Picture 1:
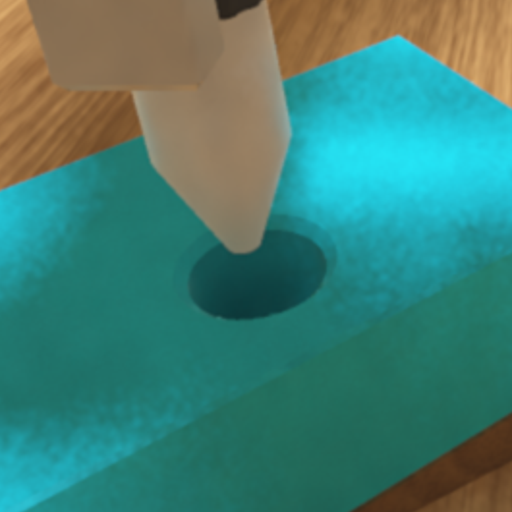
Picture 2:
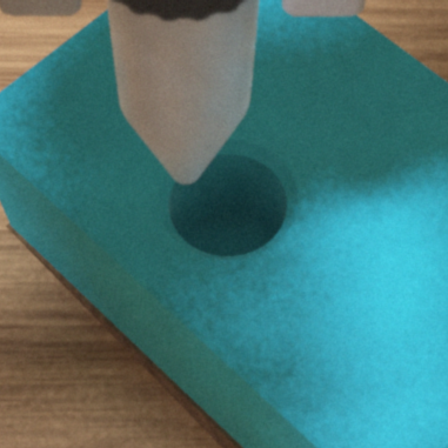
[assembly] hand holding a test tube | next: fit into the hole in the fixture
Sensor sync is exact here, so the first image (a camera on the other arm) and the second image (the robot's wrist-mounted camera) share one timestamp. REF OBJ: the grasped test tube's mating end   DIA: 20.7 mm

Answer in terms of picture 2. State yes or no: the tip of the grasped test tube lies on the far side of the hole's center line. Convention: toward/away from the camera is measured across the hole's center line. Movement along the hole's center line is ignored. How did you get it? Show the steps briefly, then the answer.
Picture 2: tip at [185, 172], hole at [227, 197]
Picture 1: tip at [244, 243], hole at [255, 263]
Let g be the gap along the axis, d the offset away from picture 2's camera, and s the offset to the right in picture 2
s ≈ -7.7 mm
In picture 2 it looks 4.3 mm out along the axis: 0.58 g + 0.81 d + 0.03 s = 4.3
In picture 1 it looks -1.1 mm across the axis (right is positive): -0.92 d + 0.39 s = -1.1
Solving: g = 10.7 mm, d = -2.1 mm
Answer: No
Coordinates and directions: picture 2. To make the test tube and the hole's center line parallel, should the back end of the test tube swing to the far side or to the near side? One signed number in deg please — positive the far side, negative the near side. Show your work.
If it were straight, the test tube would be seen about 37° from end-on
It's seen about 39° from end-on
Its back end leans 39 - 37 = 2° to the far side, so its tip points to the near side
Answer: -2
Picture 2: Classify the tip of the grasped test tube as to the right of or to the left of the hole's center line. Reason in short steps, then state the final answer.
Tip at [185, 172], hole at [227, 197]
Gap along the axis ≈ 10.8 mm
Pushed straight in, it lands at [188, 208]
Its miss has a component of 40.0 px left
Scale that way ≈ 5.17 px/mm
Offset = 40.0 / 5.17 = 7.7 mm
Answer: Left
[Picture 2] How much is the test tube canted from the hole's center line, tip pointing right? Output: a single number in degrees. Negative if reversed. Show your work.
Tip at [185, 172]
30 mm back along its center line: [183, 30]
If it were straight, that would be at [177, 35]
The difference has a component of 6.5 px right
At about 7.04 px/mm, that's 6.5 / 7.04 = 0.9 mm
Its back end leans asin(0.9 / 30) = 2° that way, so its tip points left
Answer: -2
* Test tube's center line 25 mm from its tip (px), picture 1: [212, 104]
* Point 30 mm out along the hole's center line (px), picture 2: [230, 79]
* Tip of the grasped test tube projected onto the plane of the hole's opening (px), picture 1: [255, 295]
